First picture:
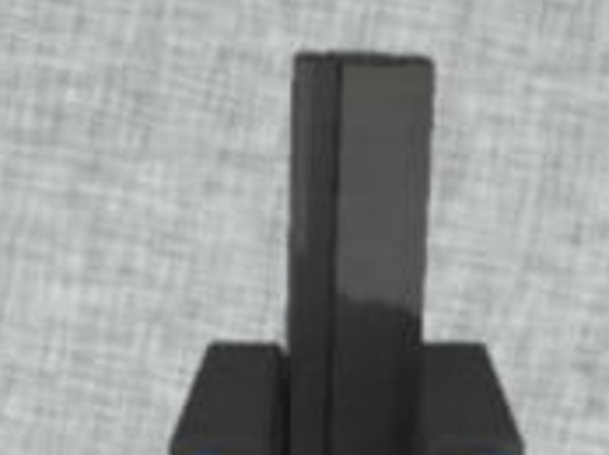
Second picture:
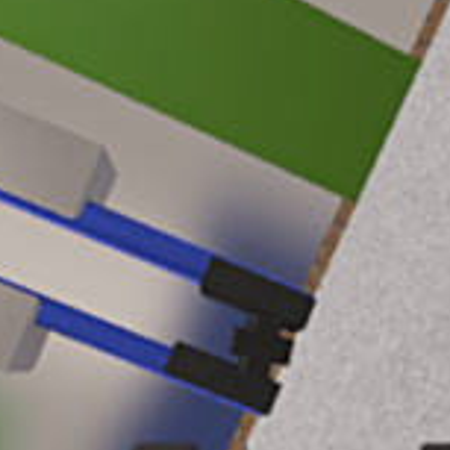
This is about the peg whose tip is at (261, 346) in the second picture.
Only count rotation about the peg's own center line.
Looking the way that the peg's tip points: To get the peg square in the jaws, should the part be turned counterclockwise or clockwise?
Counterclockwise
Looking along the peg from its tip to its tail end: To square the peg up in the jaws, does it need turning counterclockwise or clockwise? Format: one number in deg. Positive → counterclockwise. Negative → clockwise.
-9
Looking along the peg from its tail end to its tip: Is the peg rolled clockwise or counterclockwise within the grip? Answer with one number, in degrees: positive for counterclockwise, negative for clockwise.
-9
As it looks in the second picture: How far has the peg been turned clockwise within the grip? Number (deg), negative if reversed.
-9
